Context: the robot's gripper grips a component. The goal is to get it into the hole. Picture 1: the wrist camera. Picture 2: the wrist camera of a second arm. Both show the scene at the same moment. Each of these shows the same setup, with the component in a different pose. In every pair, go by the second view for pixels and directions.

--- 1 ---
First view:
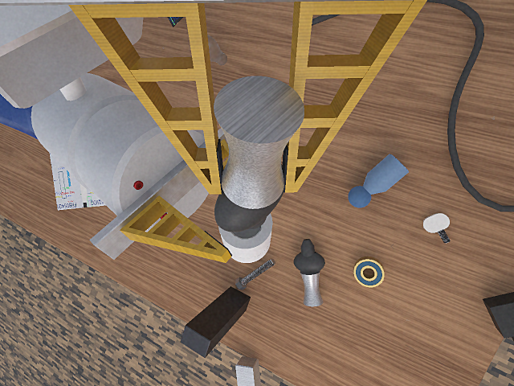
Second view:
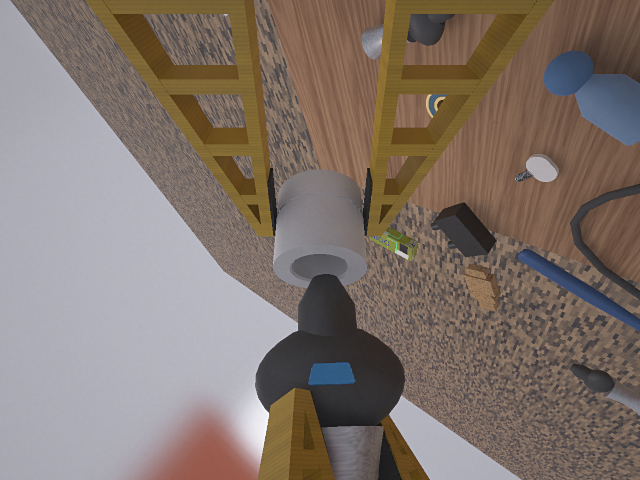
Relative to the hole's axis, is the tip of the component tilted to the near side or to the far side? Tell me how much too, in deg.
near side, 2 degrees
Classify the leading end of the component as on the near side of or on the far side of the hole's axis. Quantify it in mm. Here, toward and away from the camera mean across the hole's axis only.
far side, 1 mm
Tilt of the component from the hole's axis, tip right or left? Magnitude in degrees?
left, 2 degrees
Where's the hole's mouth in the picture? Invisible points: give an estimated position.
(319,269)
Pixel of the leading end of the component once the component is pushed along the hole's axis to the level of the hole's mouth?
(324,271)

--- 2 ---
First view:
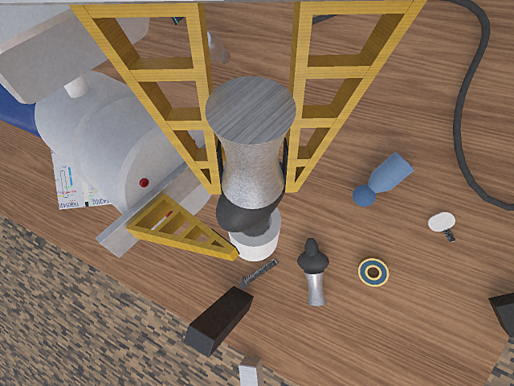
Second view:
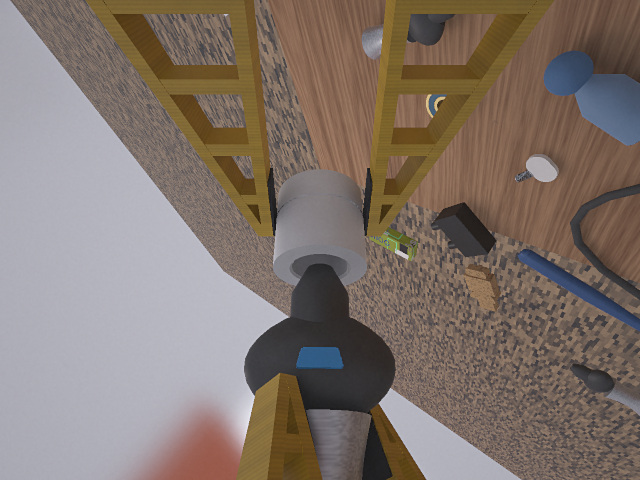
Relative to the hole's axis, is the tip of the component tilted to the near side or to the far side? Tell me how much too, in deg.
0 degrees
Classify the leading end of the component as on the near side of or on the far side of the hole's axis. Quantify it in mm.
0 mm
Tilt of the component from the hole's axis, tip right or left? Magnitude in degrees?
0 degrees
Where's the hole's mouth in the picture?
(319,269)
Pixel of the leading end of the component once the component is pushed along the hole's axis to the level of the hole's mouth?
(320,269)

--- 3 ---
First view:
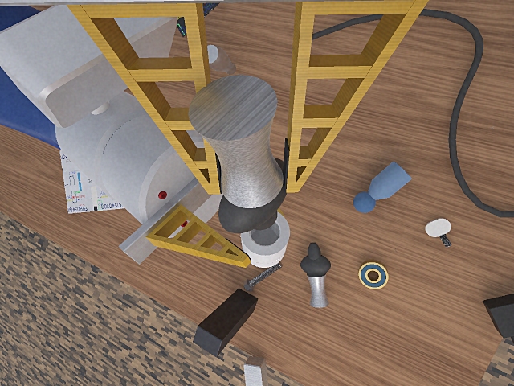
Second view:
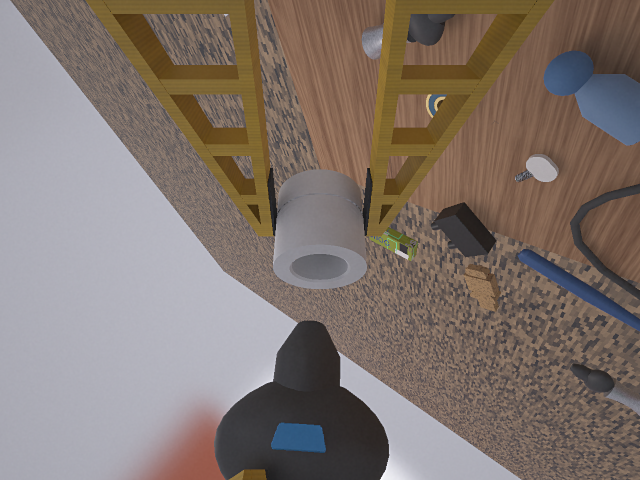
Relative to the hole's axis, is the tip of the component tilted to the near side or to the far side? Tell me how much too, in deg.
far side, 6 degrees
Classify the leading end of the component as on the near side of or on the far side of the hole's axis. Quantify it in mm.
0 mm
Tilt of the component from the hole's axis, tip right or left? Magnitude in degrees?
right, 4 degrees
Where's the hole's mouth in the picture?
(319,269)
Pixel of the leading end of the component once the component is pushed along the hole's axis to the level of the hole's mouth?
(311,268)

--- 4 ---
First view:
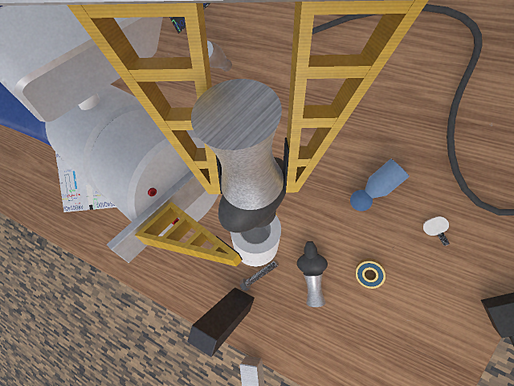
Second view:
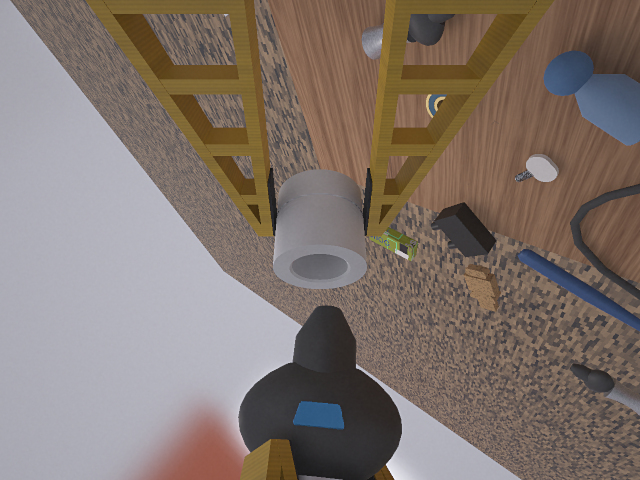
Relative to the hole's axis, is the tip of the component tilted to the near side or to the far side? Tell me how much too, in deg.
far side, 3 degrees
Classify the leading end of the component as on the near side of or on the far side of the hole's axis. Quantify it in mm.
far side, 1 mm
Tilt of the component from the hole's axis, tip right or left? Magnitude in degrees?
right, 5 degrees
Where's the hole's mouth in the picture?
(319,269)
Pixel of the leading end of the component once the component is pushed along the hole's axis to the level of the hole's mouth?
(327,271)

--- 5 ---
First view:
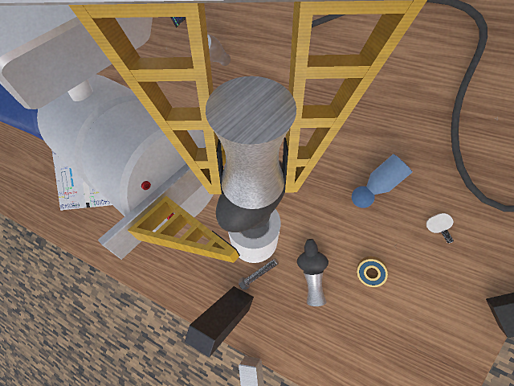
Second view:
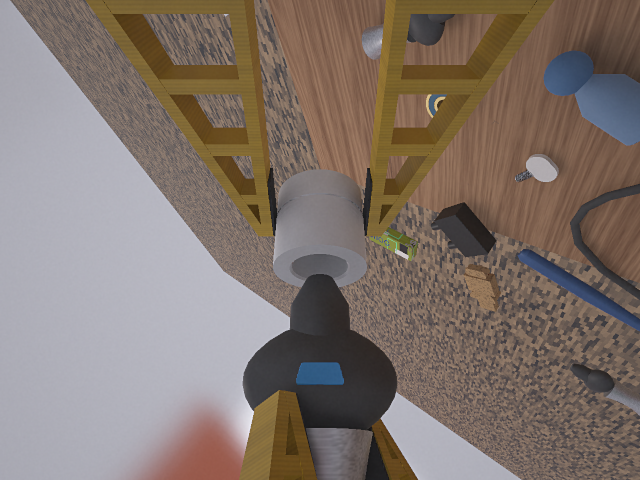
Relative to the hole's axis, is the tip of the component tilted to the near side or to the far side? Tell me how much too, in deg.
0 degrees
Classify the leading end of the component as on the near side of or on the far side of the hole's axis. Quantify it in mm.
0 mm
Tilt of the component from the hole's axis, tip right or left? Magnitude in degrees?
0 degrees
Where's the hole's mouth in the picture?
(319,269)
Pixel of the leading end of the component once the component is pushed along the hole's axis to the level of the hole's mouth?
(320,269)

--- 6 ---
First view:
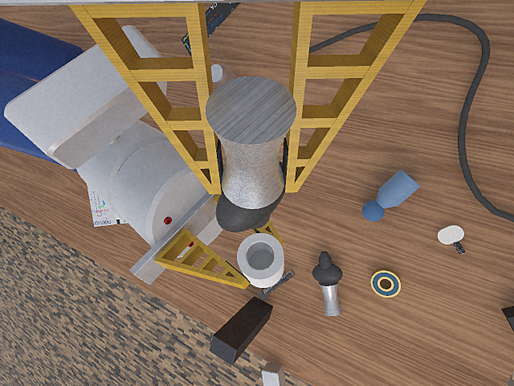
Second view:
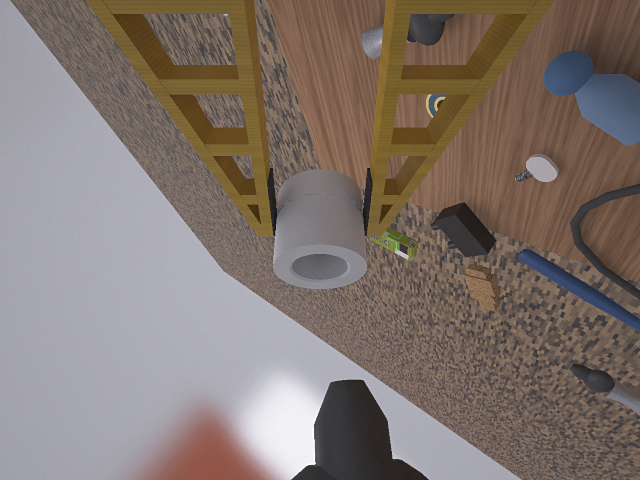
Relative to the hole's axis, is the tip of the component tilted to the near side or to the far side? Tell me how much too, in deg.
near side, 4 degrees
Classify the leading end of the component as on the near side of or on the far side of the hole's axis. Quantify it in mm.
near side, 5 mm
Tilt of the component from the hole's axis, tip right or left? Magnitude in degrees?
left, 3 degrees
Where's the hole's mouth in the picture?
(319,269)
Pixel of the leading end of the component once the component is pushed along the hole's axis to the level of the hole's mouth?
(342,258)
